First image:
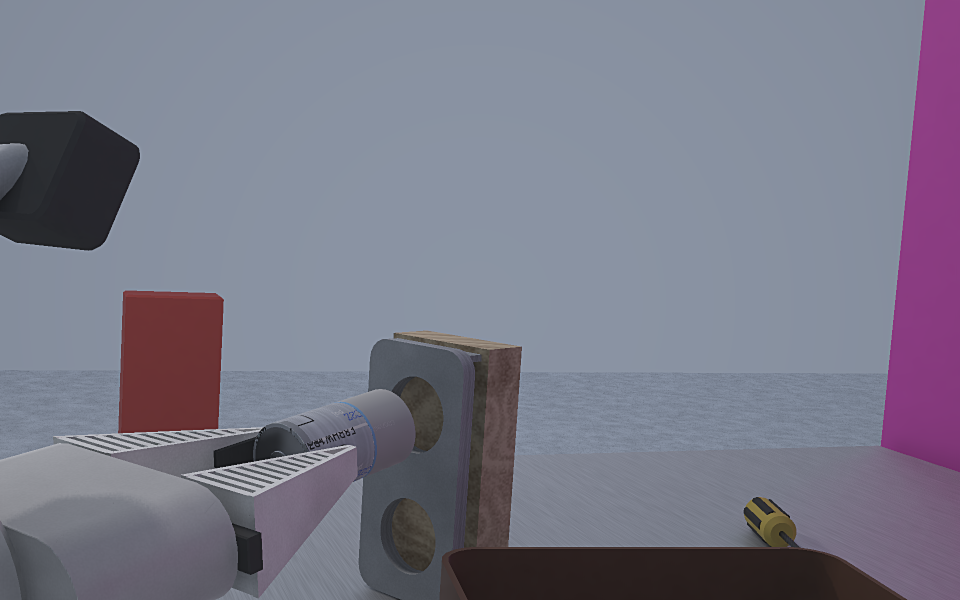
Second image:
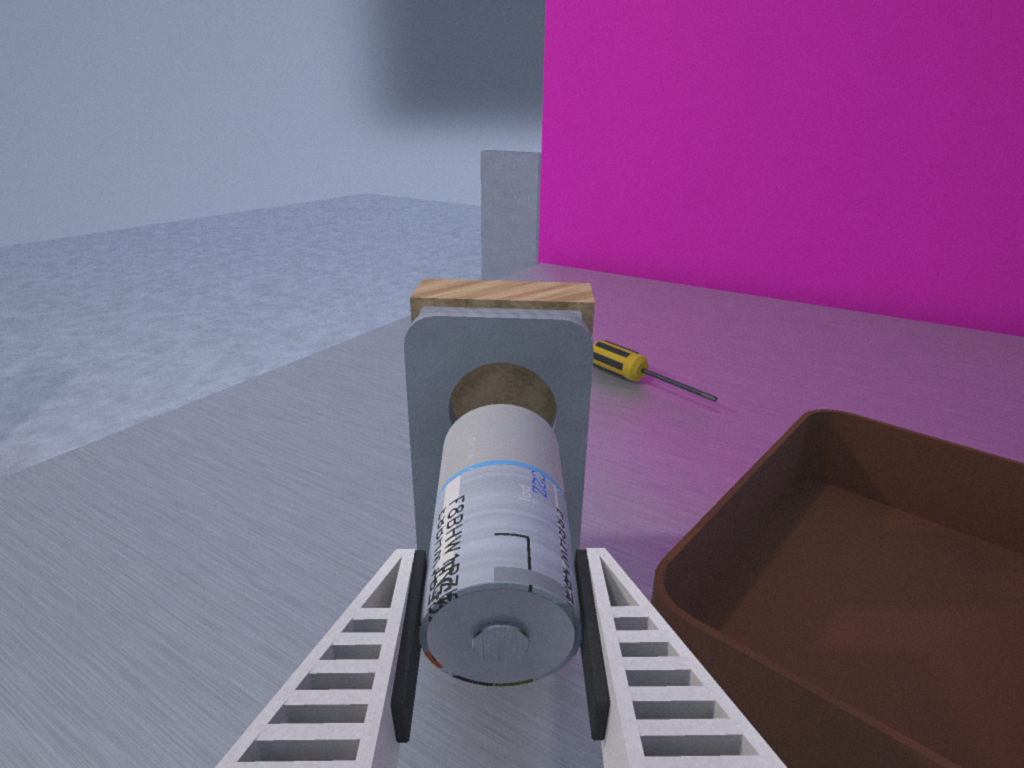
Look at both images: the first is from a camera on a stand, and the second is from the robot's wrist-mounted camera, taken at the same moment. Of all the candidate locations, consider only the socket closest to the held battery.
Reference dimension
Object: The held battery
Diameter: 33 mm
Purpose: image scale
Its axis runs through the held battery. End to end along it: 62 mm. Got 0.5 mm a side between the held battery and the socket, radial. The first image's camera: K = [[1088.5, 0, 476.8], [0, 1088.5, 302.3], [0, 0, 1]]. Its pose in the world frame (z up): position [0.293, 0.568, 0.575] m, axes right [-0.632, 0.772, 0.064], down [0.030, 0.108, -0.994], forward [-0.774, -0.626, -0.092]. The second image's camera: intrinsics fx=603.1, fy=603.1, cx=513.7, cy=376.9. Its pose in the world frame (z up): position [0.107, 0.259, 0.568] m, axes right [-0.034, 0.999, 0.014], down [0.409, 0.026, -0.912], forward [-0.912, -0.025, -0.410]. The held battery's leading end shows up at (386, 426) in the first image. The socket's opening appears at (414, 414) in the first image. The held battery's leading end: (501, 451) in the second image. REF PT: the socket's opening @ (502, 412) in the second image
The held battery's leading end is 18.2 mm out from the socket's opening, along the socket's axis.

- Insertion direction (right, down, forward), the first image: [0.64, -0.03, 0.76]
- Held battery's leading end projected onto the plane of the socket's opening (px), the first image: (415, 421)

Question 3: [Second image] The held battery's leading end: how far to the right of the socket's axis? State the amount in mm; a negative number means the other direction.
1.1
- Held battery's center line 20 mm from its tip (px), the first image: (354, 438)
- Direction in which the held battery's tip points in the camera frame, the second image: [-0.02, -0.51, 0.86]
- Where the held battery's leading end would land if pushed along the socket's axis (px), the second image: (505, 421)
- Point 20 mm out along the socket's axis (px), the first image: (382, 419)

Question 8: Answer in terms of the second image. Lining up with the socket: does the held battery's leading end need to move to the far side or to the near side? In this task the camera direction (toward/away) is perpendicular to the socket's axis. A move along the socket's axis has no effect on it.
Near side

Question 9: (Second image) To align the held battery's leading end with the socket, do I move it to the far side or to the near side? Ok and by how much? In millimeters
2.9 mm to the near side

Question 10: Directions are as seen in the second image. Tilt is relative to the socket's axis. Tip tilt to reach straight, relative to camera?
6° away from the camera.

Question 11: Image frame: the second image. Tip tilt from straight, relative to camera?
6° toward the camera.

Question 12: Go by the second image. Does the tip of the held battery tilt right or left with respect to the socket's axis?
Left
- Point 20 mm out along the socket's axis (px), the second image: (497, 445)
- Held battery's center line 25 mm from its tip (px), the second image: (501, 512)

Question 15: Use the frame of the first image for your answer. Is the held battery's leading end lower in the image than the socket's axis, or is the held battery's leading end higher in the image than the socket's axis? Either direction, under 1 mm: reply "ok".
Lower

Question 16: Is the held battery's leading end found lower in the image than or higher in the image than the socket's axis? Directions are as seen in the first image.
Lower
